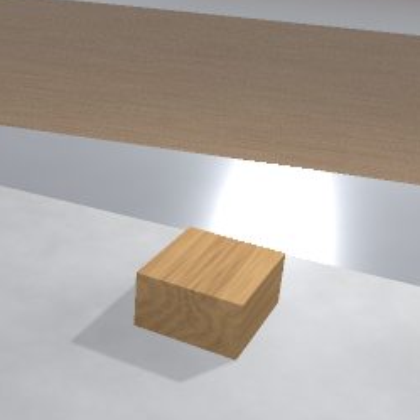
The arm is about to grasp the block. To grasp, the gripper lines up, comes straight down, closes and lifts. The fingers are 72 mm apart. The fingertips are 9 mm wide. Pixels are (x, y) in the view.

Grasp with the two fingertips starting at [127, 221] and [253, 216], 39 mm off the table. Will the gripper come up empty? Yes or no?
Yes
